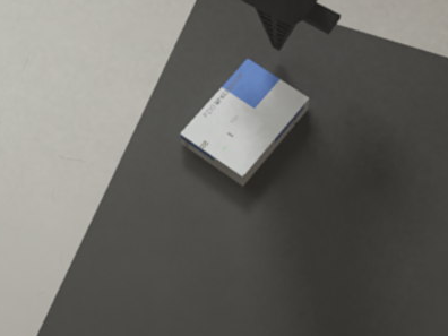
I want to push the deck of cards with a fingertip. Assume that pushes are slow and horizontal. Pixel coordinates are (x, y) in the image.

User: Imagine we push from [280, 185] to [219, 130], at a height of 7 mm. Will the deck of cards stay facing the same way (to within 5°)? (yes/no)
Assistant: no
